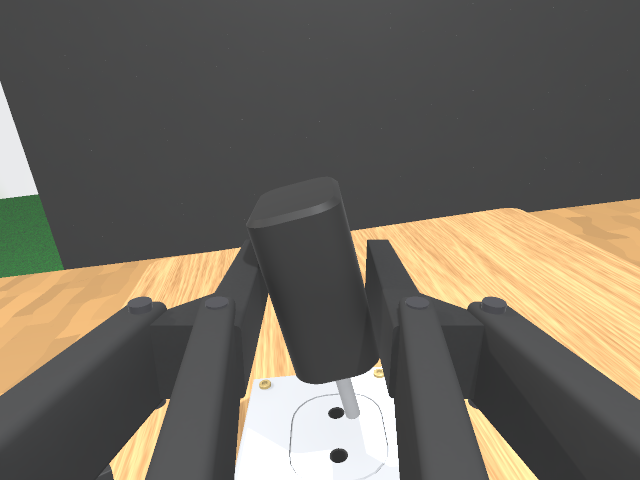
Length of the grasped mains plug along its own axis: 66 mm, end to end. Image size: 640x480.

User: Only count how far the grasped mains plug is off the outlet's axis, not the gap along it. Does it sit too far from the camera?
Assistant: No.
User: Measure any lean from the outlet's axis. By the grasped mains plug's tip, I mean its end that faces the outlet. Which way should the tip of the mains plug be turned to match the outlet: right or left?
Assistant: Left
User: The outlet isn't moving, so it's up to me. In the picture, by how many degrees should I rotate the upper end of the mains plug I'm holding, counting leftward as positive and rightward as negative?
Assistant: -8.1°
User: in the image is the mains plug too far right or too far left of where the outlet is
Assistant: too far right
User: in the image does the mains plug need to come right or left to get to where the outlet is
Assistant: left
